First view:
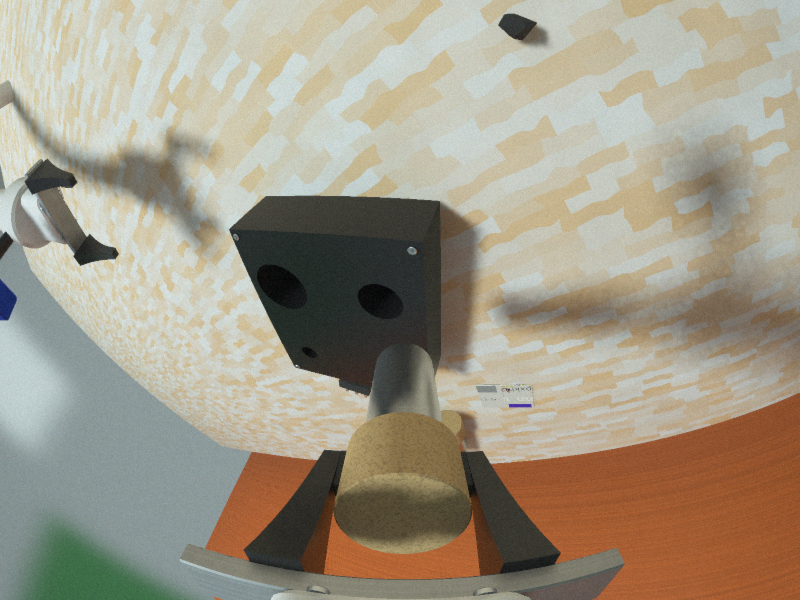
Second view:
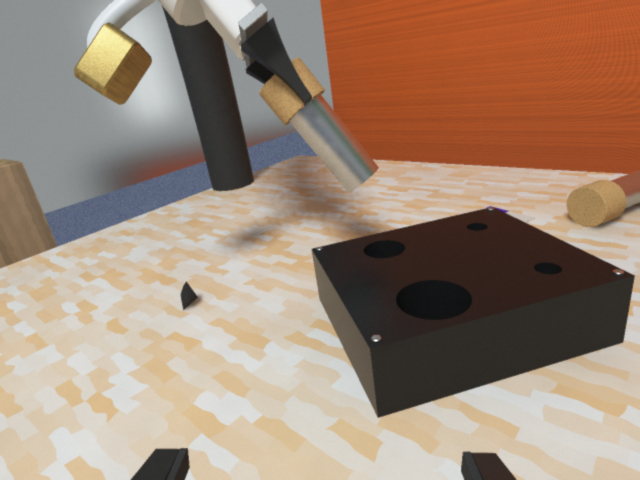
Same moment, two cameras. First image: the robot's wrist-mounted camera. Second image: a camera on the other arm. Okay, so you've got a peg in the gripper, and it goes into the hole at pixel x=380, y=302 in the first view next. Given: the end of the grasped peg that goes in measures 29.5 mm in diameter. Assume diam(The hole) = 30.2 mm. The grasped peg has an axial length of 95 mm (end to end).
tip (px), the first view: [404, 369]
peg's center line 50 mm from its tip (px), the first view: [403, 427]
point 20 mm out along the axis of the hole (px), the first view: [369, 325]
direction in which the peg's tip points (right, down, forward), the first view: [0.02, -0.26, 0.97]
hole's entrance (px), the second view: [384, 248]
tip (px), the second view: [363, 179]
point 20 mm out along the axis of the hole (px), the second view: [382, 223]
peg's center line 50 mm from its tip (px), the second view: [320, 126]
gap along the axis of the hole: 46 mm
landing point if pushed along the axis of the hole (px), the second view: [368, 235]
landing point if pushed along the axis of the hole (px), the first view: [425, 307]
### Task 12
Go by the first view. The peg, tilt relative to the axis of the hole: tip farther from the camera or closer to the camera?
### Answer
farther
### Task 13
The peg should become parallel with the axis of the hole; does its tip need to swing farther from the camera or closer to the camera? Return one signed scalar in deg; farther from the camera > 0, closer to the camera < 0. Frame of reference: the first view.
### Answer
-33
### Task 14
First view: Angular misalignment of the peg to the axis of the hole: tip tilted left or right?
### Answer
left
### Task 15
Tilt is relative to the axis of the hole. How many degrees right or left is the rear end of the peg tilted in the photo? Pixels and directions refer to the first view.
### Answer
5° right.
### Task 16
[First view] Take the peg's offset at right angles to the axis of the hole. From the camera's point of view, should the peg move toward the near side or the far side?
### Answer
Toward the far side.
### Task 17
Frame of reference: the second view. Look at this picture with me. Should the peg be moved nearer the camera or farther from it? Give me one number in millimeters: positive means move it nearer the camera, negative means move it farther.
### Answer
+27 mm
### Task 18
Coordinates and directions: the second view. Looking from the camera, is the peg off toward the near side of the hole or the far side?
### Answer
Far side
